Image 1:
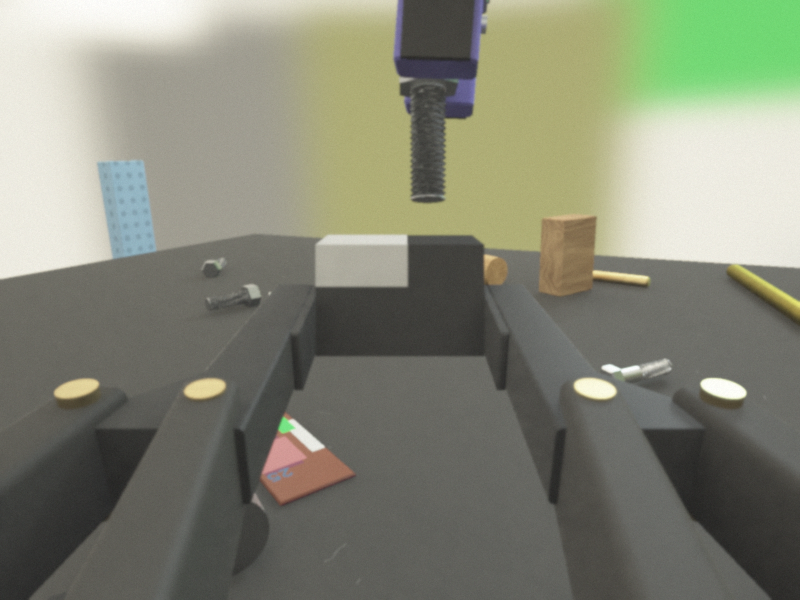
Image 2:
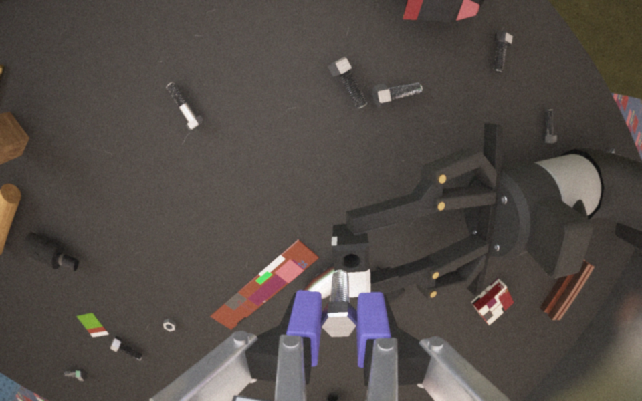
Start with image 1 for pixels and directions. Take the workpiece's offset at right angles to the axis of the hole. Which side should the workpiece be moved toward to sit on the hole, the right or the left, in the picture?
right
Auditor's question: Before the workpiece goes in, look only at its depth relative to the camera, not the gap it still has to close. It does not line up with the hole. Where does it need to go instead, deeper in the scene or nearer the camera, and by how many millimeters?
Nearer the camera, 5 mm
